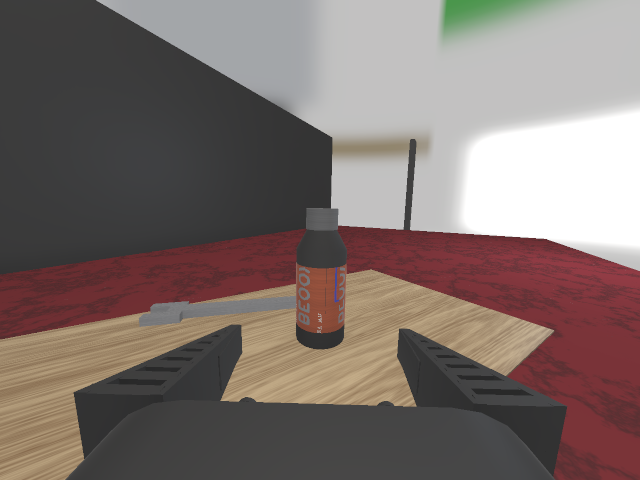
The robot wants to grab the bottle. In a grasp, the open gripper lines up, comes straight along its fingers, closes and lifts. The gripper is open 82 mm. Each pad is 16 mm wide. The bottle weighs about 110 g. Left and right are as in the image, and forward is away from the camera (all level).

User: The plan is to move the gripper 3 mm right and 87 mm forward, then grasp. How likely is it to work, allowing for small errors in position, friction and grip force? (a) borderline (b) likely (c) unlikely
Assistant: b

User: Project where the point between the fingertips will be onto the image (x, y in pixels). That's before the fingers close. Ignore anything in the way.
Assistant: (322, 284)

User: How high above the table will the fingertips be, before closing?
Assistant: 52 mm
